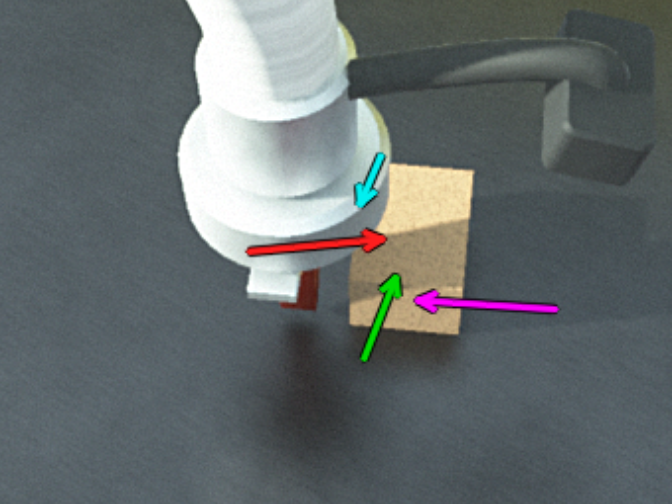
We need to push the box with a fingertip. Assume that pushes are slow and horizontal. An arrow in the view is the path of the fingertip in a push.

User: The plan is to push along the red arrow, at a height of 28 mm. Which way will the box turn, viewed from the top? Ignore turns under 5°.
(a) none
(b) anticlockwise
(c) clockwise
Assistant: a
